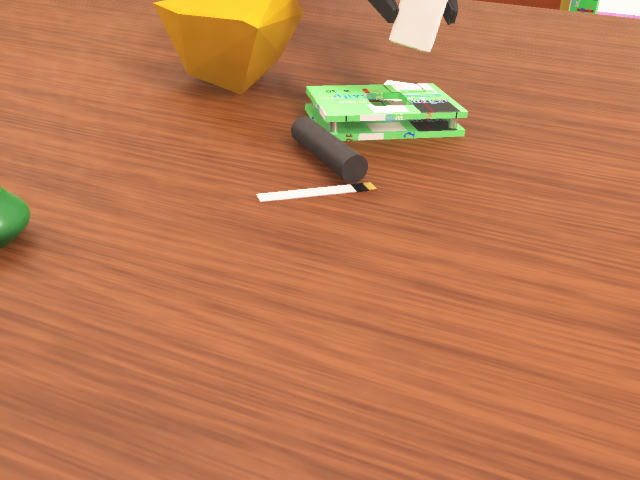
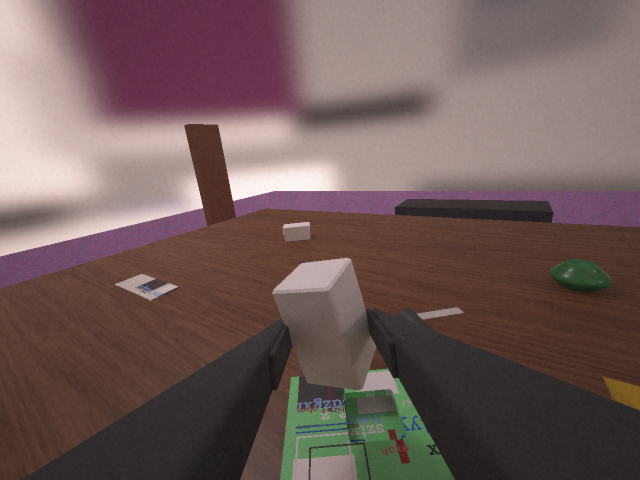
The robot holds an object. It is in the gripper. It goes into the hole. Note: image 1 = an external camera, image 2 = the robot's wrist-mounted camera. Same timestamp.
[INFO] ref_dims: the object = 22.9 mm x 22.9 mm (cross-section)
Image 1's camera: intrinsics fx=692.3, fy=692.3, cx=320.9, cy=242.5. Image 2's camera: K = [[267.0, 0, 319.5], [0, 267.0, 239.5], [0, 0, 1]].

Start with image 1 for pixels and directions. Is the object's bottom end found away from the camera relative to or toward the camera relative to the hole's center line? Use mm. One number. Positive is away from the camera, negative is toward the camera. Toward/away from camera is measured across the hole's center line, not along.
+5.6

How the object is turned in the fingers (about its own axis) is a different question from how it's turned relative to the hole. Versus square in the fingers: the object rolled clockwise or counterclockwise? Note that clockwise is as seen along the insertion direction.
Clockwise

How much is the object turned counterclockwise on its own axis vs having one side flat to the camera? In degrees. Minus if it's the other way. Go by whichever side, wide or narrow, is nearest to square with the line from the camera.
-3

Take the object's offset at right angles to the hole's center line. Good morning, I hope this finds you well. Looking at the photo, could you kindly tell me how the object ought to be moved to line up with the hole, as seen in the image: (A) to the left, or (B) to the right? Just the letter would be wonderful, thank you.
A

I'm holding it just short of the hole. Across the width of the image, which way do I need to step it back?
To the left.

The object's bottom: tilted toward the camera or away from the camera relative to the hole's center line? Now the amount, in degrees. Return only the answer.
Toward, 2°

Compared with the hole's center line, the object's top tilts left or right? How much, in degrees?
Right, 12°

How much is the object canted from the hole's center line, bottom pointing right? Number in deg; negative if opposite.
-12

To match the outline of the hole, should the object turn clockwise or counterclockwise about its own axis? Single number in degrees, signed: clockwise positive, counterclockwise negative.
-26

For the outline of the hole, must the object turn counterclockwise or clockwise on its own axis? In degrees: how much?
Counterclockwise, 26°
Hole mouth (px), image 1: [387, 99]
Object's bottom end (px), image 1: [410, 43]
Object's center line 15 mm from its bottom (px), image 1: [419, 16]
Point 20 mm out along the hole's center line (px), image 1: [391, 63]
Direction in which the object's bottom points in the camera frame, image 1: [-0.25, 0.85, 0.46]
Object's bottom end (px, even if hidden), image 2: [343, 364]
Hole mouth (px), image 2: [372, 413]
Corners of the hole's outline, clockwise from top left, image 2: [343, 393], [391, 388], [408, 438], [348, 443]
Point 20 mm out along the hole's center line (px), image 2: [370, 377]
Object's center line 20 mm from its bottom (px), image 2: [328, 322]
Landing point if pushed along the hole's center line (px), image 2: [347, 420]
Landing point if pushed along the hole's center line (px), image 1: [405, 97]

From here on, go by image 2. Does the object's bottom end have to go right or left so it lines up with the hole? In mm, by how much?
Right, 10.8 mm

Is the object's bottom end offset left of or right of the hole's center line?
Left
